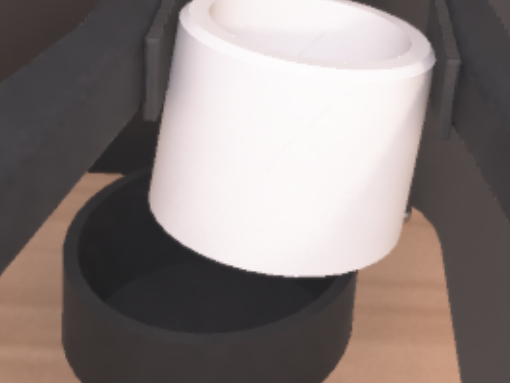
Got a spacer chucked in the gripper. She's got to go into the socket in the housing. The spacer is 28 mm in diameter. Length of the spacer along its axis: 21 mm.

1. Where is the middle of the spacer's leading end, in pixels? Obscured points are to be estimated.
(277, 204)

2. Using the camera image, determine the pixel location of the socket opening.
(215, 236)

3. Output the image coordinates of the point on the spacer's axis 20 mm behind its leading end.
(309, 33)

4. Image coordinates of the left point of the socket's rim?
(80, 233)

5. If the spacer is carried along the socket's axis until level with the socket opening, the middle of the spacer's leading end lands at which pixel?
(274, 237)

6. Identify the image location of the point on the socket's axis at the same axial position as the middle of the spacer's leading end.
(217, 204)

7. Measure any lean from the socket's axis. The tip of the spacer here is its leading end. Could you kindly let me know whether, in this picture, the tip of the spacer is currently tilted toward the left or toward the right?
The tip is tilted toward the left.

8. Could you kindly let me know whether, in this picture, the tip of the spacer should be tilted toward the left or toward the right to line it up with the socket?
The tip should be tilted toward the right.

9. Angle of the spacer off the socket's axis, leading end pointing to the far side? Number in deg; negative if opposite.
-8

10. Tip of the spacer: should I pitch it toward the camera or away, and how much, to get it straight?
Away, 8°
